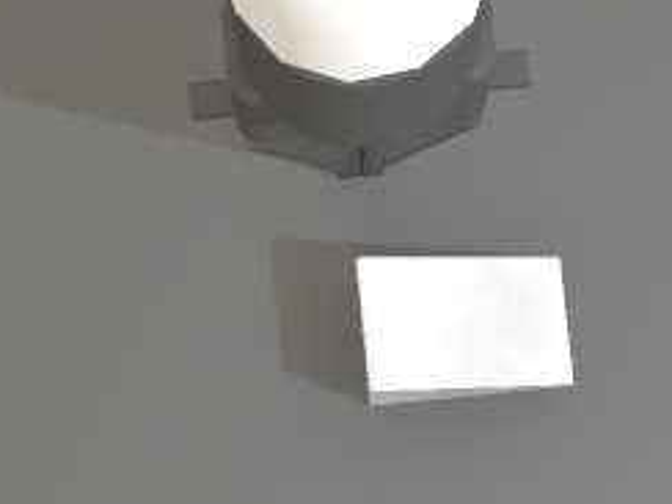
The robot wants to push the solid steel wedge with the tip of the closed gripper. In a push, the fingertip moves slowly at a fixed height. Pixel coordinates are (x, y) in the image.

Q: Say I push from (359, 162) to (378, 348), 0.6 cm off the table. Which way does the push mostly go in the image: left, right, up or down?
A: down

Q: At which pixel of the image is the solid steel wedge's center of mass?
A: (436, 329)

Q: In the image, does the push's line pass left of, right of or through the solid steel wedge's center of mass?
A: Left of it

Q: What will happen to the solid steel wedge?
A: It slides, and turns counterclockwise by about 30° (seen from above).
